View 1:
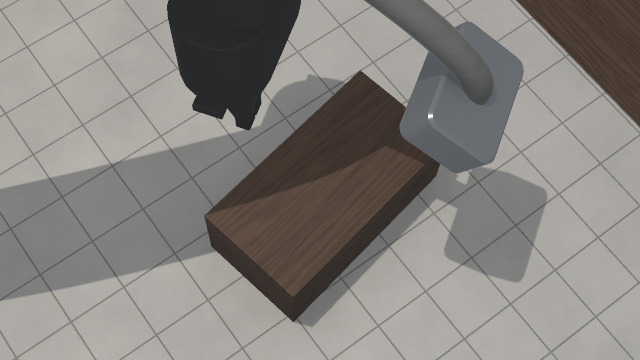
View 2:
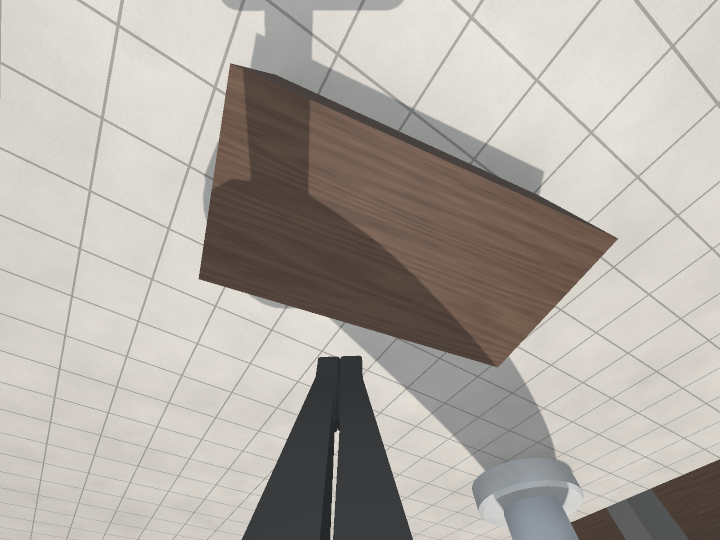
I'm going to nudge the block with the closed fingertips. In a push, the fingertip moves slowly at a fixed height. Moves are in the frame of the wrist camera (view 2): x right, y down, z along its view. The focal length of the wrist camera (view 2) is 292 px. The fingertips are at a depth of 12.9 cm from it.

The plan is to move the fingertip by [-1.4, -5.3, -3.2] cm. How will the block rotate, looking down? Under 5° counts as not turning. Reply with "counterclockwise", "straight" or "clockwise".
clockwise

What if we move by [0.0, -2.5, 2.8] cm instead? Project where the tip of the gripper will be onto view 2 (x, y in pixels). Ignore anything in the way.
[343, 298]

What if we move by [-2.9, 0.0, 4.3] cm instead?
[295, 339]

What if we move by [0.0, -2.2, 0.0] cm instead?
[340, 313]

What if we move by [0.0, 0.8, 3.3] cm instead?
[344, 358]

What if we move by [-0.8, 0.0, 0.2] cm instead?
[322, 361]

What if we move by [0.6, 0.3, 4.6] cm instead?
[356, 343]
